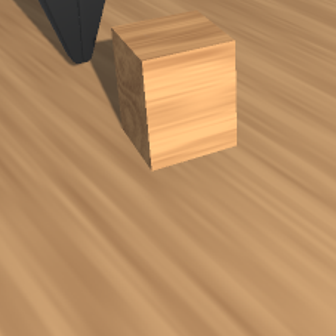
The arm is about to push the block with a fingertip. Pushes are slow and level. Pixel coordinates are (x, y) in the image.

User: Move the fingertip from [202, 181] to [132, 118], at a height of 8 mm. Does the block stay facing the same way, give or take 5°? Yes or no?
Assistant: No
